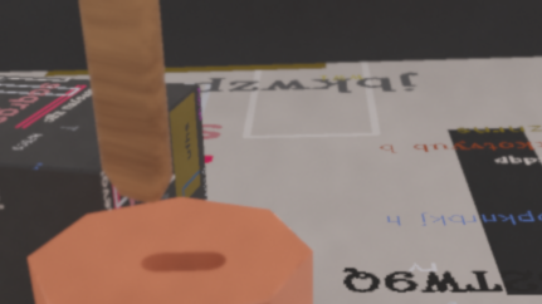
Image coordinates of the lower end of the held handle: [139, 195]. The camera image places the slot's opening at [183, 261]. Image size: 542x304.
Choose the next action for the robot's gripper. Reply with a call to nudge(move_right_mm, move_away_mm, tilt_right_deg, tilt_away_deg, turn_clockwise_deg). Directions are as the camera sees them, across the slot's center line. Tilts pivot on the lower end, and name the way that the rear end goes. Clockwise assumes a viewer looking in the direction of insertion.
nudge(5.8, 1.4, 0, 9, -25)
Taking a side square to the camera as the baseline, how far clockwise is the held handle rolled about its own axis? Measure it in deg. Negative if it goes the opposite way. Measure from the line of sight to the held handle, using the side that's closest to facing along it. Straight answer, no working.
34.8
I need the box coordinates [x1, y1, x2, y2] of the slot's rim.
[140, 251, 226, 271]
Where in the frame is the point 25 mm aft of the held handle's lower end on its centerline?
[122, 34]
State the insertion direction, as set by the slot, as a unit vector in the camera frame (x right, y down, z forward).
[0.05, 0.85, 0.52]
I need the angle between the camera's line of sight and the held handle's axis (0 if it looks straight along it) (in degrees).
58.4°
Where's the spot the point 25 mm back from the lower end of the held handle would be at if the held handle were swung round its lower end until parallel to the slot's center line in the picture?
[121, 24]
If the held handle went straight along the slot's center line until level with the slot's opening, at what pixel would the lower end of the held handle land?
[147, 268]
